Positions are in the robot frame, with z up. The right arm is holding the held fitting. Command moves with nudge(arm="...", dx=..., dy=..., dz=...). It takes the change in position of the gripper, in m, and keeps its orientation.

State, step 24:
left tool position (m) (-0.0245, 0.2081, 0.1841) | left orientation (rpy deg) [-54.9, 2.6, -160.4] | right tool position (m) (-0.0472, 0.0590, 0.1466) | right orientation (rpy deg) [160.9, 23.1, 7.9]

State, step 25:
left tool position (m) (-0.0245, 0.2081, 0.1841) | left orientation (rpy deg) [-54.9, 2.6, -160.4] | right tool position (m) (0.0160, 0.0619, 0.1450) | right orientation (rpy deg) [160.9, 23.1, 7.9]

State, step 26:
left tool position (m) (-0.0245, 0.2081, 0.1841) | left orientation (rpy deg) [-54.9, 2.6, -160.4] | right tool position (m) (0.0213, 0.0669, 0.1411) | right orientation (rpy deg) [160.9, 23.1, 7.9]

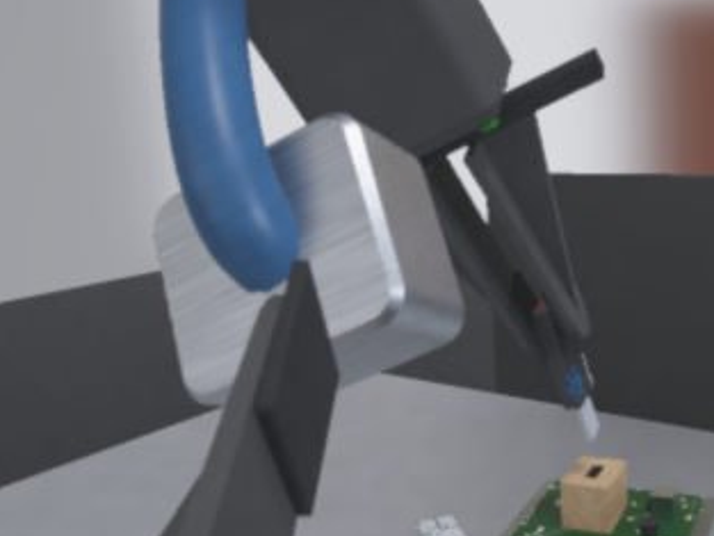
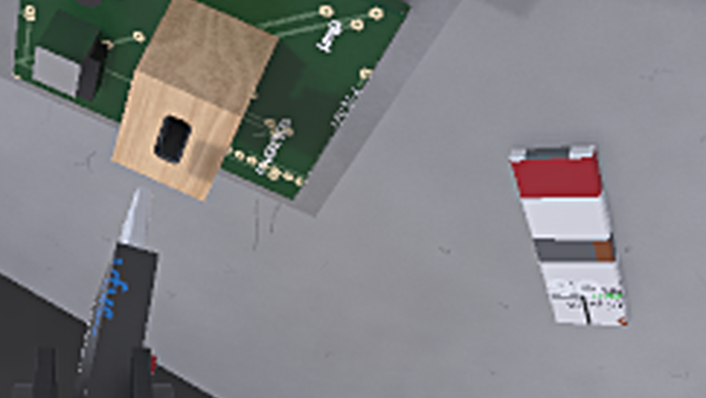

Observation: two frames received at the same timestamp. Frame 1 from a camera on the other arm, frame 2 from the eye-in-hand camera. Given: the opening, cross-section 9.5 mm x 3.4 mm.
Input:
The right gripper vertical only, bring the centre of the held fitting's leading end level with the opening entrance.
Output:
nudge(arm="right", dx=0.0000, dy=0.0000, dz=-0.0127)
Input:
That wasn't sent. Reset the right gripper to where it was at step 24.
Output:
nudge(arm="right", dx=-0.0685, dy=-0.0079, dz=0.0055)
